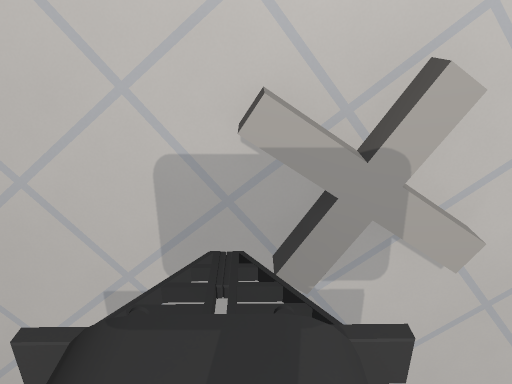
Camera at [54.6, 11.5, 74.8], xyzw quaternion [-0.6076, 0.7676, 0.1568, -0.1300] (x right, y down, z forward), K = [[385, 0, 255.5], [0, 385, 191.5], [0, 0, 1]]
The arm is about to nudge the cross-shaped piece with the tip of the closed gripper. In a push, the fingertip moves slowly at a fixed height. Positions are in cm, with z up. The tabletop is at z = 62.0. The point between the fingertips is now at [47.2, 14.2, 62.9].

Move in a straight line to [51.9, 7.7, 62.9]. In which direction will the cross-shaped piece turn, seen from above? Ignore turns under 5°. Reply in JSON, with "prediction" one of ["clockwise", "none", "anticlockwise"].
{"prediction": "clockwise"}

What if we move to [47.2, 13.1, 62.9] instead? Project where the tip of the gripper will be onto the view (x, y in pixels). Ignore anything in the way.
[255, 251]

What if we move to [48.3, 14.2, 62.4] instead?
[219, 224]
